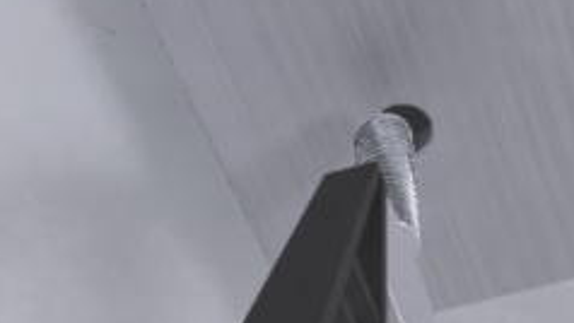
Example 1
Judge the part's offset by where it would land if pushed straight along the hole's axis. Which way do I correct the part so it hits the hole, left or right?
right
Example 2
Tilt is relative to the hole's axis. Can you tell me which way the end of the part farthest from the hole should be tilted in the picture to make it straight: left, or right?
Left
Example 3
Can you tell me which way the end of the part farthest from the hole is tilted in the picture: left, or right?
Right
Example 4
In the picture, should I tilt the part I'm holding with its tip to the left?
No
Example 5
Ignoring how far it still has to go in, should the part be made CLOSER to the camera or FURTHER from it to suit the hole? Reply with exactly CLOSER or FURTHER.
FURTHER
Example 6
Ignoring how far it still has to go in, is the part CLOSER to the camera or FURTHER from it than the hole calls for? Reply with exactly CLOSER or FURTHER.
CLOSER
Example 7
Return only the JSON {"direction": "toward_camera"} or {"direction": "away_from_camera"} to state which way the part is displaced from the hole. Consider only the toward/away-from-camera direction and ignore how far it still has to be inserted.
{"direction": "toward_camera"}
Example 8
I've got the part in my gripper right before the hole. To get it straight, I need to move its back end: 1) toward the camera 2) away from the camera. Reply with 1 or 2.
1
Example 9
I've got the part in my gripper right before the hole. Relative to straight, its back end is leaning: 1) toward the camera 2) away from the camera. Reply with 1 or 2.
2
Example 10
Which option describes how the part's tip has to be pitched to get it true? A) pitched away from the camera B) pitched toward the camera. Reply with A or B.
A
